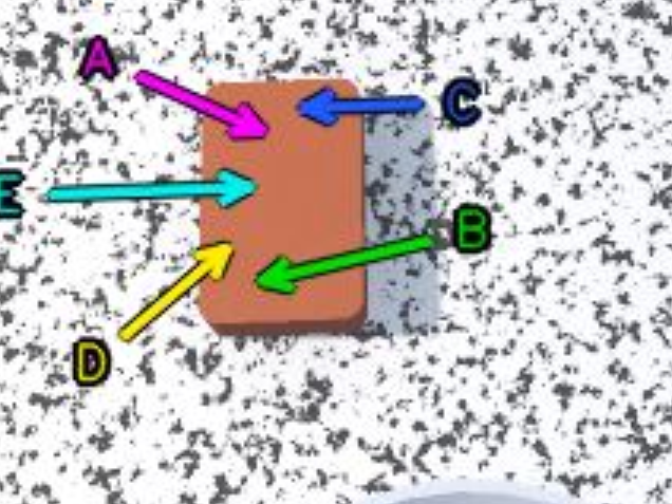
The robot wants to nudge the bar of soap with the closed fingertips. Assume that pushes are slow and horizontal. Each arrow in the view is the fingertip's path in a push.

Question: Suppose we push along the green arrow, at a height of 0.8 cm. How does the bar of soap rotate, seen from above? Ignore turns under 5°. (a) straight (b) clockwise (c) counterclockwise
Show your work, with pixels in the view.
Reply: The push goes from (427, 241) to (262, 280).
In the view, it goes mostly left.
The center of mass is at (284, 207).
The push's line passes below the center of mass.
Pushing left, below the center of mass, turns it clockwise.
Answer: b
